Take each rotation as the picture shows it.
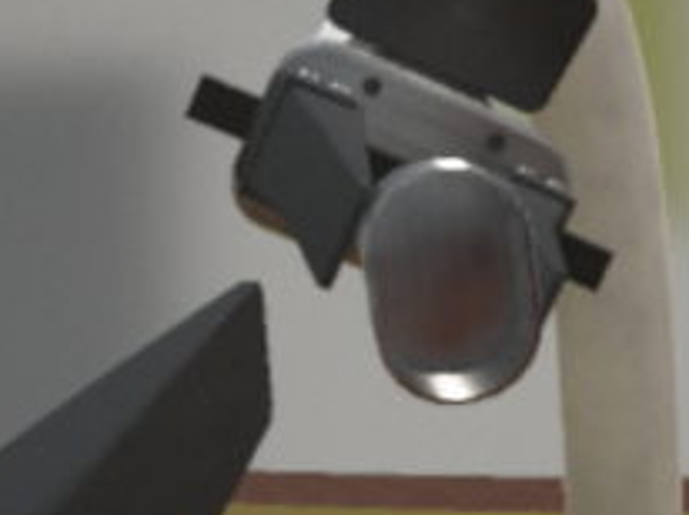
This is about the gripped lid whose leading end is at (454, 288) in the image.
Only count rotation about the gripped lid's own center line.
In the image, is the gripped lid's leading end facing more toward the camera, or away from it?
toward
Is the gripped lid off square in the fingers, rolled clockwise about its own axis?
no
